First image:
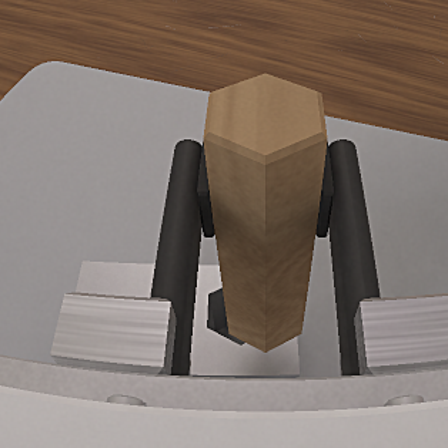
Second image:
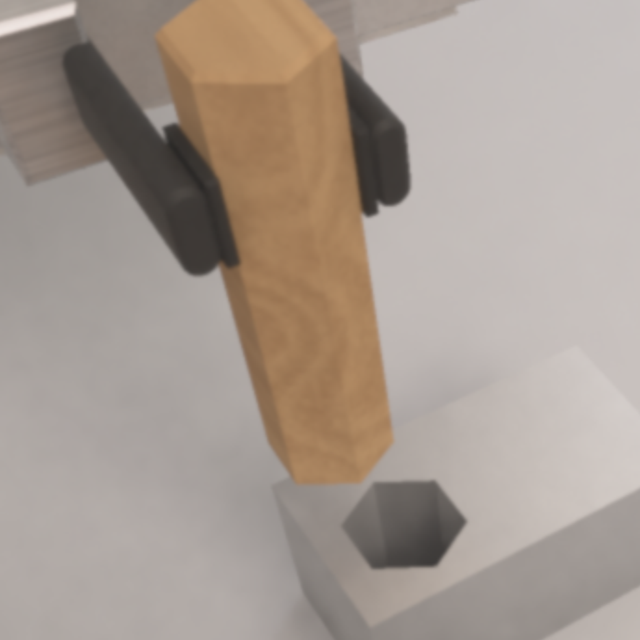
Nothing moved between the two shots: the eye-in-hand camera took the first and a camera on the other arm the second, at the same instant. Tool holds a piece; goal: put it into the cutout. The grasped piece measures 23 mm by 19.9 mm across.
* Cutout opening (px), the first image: x=241, y=310
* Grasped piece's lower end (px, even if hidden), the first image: x=265, y=317
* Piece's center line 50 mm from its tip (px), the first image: x=265, y=211
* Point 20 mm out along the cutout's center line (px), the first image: x=238, y=280
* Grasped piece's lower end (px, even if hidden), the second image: x=332, y=446
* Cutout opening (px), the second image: x=404, y=523
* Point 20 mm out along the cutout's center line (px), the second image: x=394, y=454
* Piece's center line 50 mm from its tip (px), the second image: x=283, y=214
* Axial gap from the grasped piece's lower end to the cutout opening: 17 mm
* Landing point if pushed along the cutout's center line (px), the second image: x=344, y=503
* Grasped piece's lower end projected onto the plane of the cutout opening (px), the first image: x=265, y=340

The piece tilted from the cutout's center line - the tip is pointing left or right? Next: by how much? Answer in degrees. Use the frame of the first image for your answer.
Right, 0.2°

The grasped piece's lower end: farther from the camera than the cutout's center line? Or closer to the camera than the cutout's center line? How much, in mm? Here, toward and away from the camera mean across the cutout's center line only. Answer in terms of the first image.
Closer, 11 mm

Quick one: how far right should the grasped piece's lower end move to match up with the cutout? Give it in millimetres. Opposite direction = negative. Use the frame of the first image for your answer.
-7
